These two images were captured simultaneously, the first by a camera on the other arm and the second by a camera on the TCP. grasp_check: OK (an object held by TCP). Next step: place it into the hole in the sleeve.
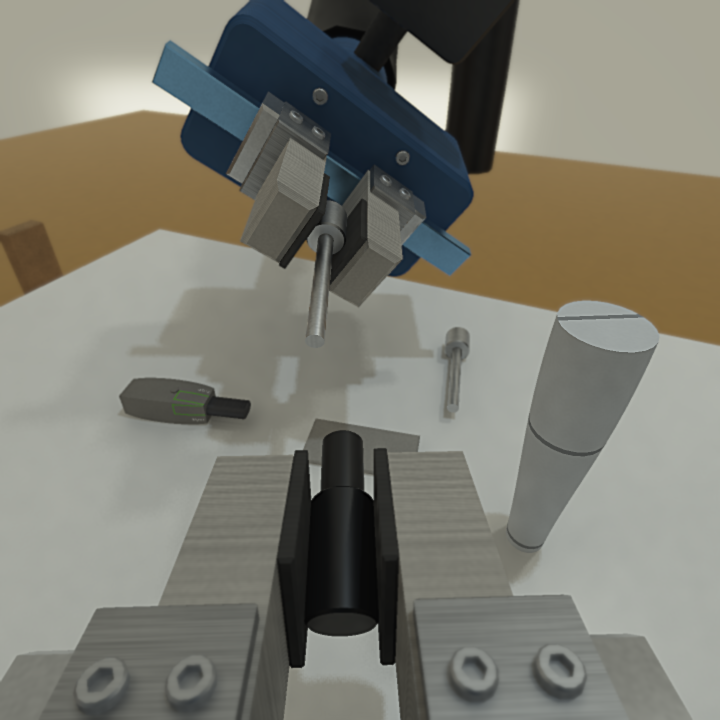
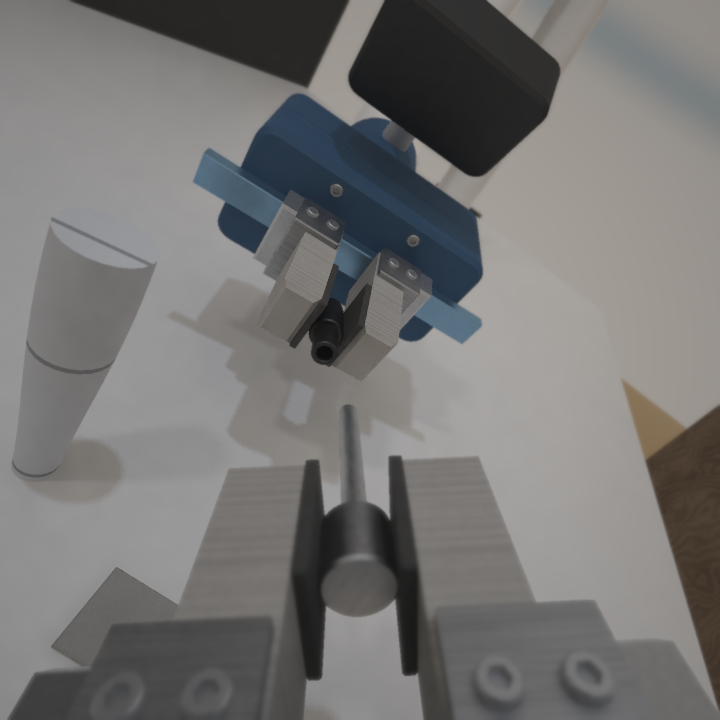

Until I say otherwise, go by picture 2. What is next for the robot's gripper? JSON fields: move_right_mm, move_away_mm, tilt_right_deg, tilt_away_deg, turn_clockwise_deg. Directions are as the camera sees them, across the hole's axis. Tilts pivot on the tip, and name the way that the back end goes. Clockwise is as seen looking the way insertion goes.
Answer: {"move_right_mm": -6.7, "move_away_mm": -1.6, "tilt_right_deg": -1, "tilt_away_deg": 7, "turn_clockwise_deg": 0}
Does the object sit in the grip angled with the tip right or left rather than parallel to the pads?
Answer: Left
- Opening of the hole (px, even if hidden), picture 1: (342, 441)
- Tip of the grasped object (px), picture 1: (314, 341)
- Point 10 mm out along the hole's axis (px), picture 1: (342, 402)
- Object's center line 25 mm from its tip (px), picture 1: (322, 272)
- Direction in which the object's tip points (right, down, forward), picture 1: [-0.01, 0.75, -0.66]
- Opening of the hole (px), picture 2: (324, 353)
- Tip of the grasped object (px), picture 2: (348, 412)
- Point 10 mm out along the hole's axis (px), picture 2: (323, 370)
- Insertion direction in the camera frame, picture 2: [-0.04, -0.46, 0.89]
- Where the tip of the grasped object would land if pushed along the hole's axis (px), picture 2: (347, 359)
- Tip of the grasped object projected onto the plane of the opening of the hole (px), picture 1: (308, 435)
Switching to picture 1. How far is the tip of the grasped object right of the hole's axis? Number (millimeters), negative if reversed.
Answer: -6.7
